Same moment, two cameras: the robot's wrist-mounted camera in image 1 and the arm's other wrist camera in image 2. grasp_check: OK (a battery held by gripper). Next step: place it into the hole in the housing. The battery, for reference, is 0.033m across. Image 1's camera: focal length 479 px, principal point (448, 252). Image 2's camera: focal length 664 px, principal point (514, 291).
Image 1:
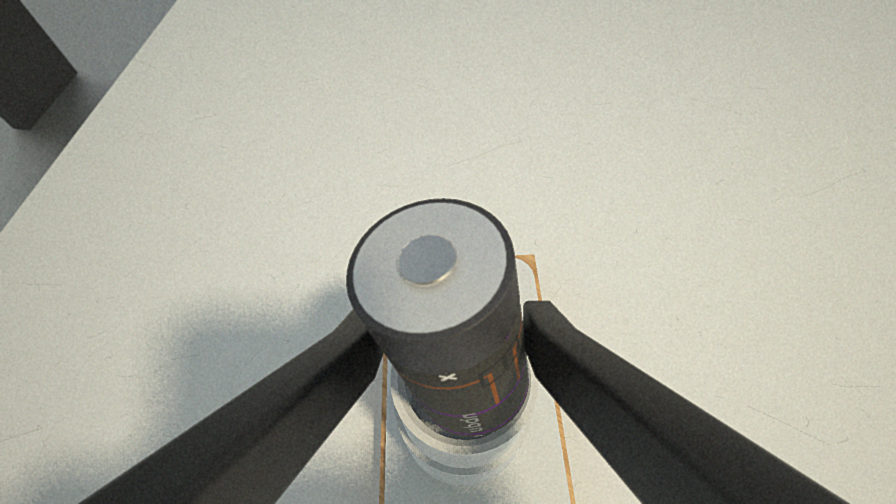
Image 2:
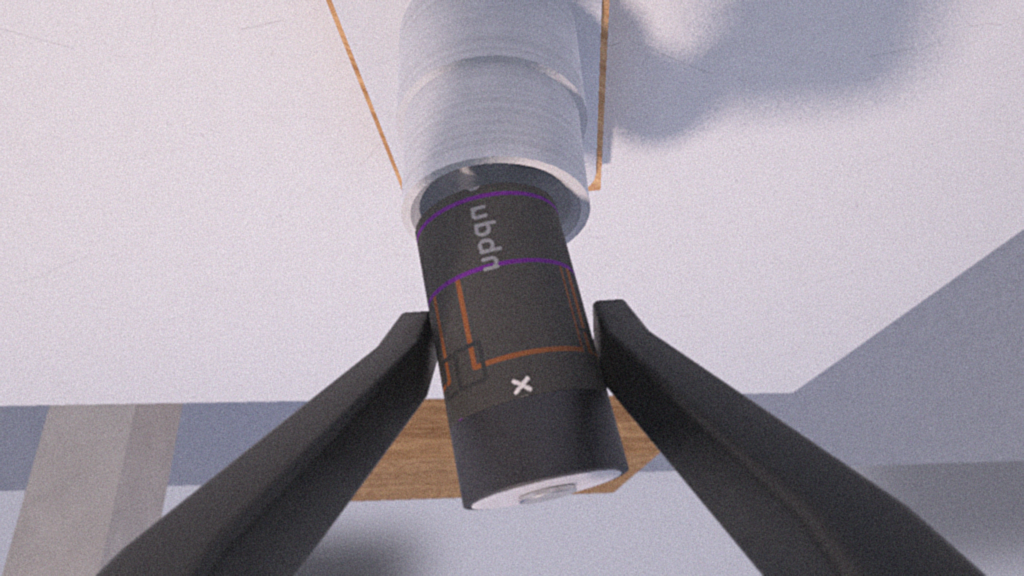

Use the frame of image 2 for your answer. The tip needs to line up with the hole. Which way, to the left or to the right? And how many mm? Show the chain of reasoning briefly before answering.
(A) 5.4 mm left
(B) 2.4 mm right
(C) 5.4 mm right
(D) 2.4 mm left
Tip at (486, 222), hole at (496, 216)
Gap along the axis ≈ 2.7 mm
Pushed straight in, it lands at (485, 213)
Its miss has a component of 10.2 px to the left
Scale that way ≈ 4.28 px/mm
Offset = 10.2 / 4.28 = 2.4 mm
Final answer: B
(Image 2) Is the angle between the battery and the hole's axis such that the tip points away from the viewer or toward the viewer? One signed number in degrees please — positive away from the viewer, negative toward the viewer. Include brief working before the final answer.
If it were straight, the battery would be seen about 56° from end-on
It's seen about 60° from end-on
Its tail end leans 60 - 56 = 4° away from the viewer, so its tip points toward the viewer
Final answer: -4
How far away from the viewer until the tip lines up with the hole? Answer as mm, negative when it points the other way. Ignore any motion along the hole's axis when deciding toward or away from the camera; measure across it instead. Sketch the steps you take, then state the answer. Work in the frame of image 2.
Image 2: tip at (486, 222), hole at (496, 216)
Image 1: tip at (472, 378), hole at (464, 375)
Let g be the gap along the axis, d the offset away from image 2's camera, and s the offset to the right in image 2
s ≈ -2.4 mm
In image 2 it looks 1.2 mm out along the axis: 0.83 g + 0.56 d + 0.01 s = 1.2
In image 1 it looks -0.9 mm out along the axis: 0.3 g + 0.95 d + 0.01 s = -0.9
Solving: g = 2.7 mm, d = -1.8 mm
Final answer: 1.8
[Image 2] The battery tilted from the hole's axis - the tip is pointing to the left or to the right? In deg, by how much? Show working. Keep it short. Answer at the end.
Tip at (486, 222)
50 mm back along its center line: (534, 435)
If it were straight, that would be at (494, 436)
The difference has a component of 40.6 px to the right
At about 5.04 px/mm, that's 40.6 / 5.04 = 8.1 mm
Its tail end leans asin(8.1 / 50) = 9° that way, so its tip points to the left
Final answer: Left, 9 degrees
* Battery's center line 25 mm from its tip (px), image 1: (458, 342)
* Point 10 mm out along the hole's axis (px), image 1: (464, 364)
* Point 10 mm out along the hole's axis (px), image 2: (497, 253)
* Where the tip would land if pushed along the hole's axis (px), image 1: (471, 381)
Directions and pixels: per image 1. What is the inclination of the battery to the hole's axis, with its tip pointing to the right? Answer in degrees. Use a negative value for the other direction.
9
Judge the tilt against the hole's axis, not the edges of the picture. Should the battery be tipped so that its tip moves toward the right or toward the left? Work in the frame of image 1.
Its tip should move toward the left.
